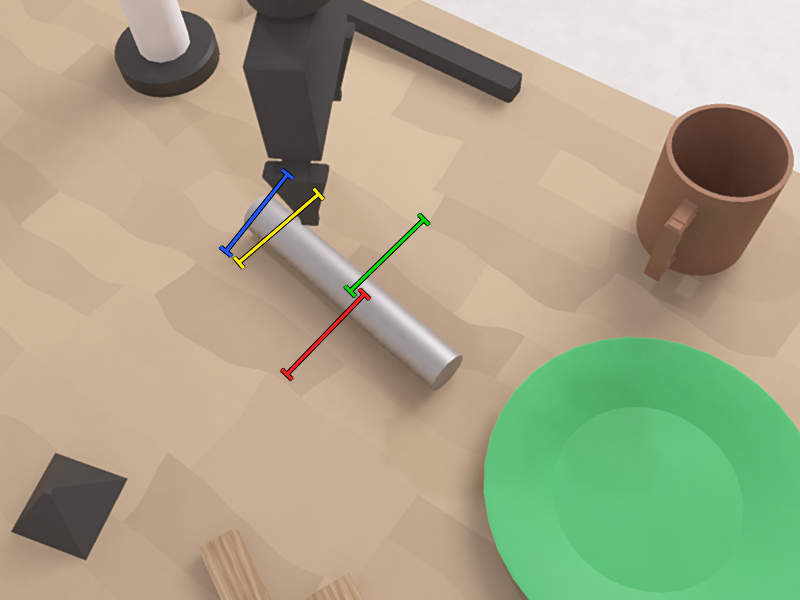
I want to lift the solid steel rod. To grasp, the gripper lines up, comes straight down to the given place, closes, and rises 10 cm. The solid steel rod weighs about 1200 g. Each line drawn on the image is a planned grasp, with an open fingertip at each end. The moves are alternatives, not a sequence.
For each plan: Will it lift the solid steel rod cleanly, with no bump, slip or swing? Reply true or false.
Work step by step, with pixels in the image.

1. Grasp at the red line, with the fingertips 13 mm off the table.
Open fingertips: (286, 374) and (364, 294)
Way in: a finger hits the solid steel rod at (359, 279).
Answer: false

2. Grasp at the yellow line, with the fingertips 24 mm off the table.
Open fingertips: (238, 262) and (318, 194)
Way in: clear.
The fingers overlap it by 7 mm from their tips.
They meet a corner or a slope.
That's too steep for friction to hold.
Answer: false
